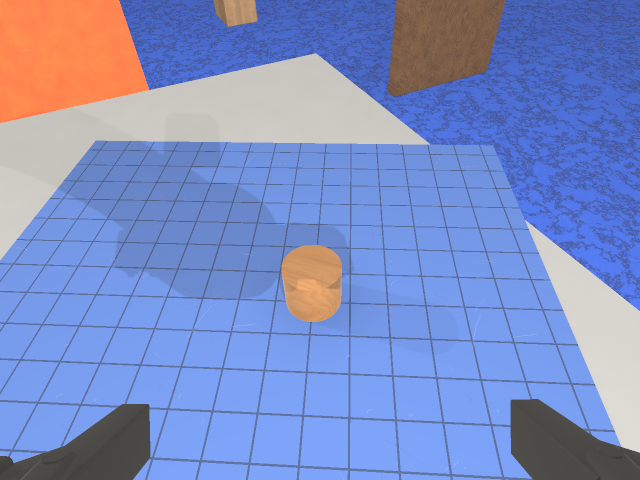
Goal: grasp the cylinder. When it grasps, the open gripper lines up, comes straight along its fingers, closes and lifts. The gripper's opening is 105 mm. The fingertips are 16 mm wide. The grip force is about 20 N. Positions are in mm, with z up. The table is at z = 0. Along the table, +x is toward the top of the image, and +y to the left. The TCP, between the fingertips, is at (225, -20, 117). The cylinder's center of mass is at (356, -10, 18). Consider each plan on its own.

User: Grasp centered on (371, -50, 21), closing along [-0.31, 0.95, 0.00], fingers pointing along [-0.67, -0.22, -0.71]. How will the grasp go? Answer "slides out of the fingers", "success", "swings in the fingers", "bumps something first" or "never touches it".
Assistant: bumps something first

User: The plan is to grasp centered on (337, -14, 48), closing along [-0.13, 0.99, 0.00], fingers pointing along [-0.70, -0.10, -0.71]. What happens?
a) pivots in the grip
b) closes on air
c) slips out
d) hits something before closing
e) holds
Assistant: b

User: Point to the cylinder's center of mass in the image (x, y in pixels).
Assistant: (312, 283)

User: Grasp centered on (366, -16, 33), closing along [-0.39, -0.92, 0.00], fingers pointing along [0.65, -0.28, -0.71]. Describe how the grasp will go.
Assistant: It's held firmly, and lifts cleanly.

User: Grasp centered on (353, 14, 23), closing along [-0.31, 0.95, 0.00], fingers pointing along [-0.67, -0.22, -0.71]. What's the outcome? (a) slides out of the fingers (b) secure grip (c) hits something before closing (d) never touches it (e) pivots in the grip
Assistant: b

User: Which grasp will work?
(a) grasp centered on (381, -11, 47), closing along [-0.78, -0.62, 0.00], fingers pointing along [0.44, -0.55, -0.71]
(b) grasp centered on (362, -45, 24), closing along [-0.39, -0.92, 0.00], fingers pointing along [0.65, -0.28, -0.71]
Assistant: (b)

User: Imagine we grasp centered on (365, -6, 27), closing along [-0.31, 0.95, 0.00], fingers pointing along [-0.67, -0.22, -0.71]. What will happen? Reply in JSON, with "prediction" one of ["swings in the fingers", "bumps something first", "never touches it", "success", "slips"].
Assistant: {"prediction": "success"}

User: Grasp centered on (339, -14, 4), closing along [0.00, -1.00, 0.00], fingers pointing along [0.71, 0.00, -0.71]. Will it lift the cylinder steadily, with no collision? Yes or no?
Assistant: No
